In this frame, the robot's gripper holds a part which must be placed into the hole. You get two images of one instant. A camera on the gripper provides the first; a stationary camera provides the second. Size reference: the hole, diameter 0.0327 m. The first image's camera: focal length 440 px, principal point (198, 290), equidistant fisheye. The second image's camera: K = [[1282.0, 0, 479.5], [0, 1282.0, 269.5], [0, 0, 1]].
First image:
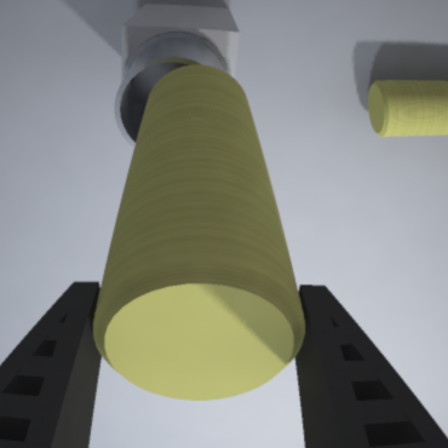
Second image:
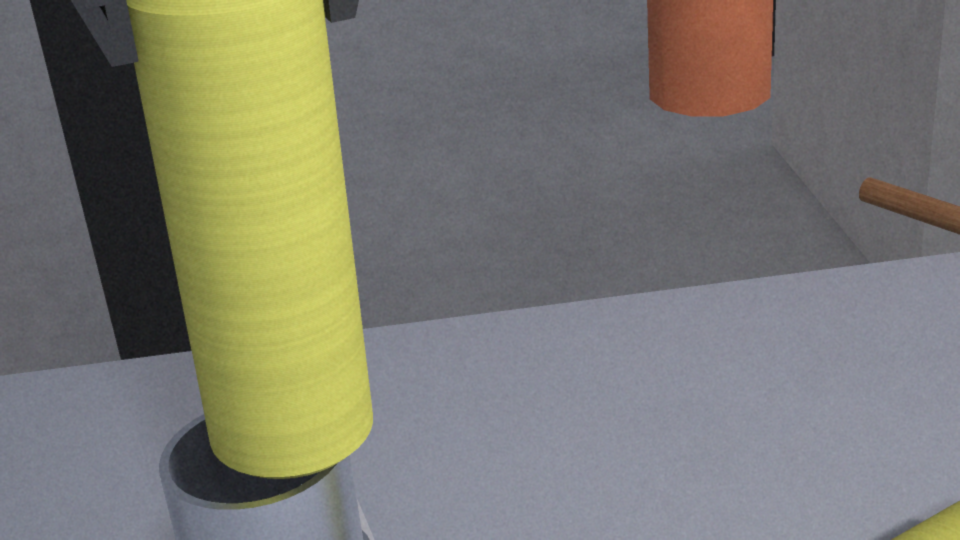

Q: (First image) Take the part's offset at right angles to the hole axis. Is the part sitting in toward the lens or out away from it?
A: in
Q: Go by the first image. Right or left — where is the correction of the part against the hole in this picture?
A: Left
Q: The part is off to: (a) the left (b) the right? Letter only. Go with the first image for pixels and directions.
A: b
